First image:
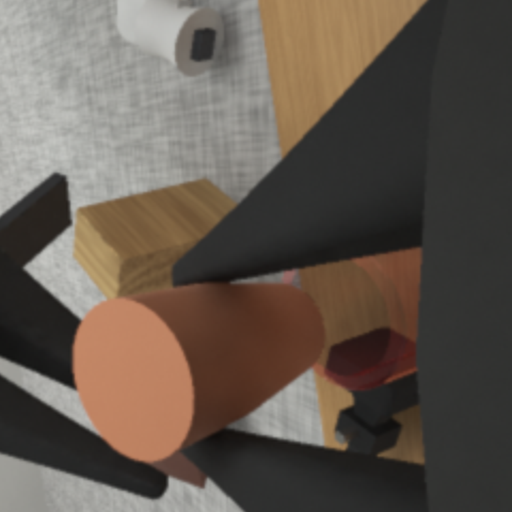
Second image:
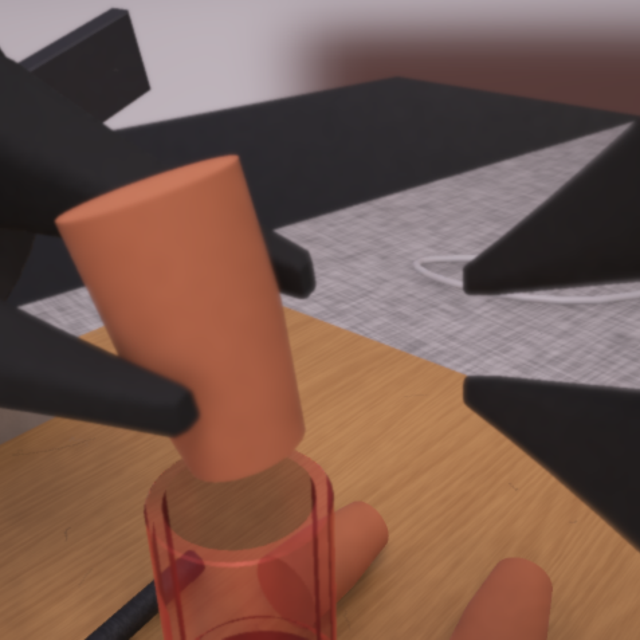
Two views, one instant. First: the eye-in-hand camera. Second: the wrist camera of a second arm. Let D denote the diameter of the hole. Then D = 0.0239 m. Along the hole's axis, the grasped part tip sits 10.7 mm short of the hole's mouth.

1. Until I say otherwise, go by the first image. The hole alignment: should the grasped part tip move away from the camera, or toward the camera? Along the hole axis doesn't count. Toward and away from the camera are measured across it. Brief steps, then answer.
The first image: tip at [279, 329], hole at [335, 316]
The second image: tip at [247, 446], hole at [239, 495]
Let g be the gap along the axis, d the offset away from the first image's camera, and s the offset downward in the first image
s ≈ -0.9 mm
In the first image it looks 9.7 mm out along the axis: 0.74 g + 0.67 d = 9.7
In the second image it looks 6.9 mm out along the axis: 0.78 g - 0.33 d + 0.53 s = 6.9
Solving: g = 10.6 mm, d = 2.7 mm
Final answer: Toward
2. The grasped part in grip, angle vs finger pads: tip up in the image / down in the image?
Up
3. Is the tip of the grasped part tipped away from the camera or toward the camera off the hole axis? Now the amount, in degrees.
Away, 17 deg
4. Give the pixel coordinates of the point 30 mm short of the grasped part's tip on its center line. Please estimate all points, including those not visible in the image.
[171, 366]
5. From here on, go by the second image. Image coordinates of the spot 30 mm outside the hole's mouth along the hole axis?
[224, 323]
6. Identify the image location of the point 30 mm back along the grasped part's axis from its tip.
[174, 257]
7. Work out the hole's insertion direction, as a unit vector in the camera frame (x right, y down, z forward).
[0.03, 0.89, 0.45]
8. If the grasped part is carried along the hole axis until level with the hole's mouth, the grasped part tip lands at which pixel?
[251, 503]
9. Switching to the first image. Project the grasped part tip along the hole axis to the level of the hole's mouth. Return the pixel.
[323, 315]
